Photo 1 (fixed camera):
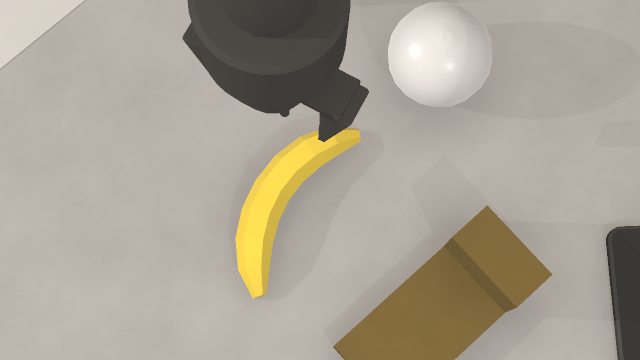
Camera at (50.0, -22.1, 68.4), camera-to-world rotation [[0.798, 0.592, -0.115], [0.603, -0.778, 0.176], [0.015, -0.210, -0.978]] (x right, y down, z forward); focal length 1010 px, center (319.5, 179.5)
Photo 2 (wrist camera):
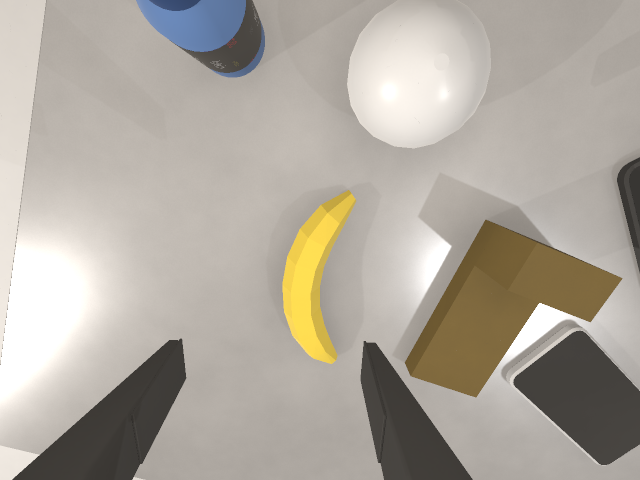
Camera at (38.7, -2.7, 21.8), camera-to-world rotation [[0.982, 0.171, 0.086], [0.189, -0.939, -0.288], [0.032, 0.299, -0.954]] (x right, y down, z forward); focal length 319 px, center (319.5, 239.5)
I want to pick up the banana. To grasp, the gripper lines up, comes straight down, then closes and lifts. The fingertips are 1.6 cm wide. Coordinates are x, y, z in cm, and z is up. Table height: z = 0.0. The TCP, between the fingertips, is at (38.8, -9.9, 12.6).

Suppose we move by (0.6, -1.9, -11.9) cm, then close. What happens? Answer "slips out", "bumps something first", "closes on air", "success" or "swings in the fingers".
success
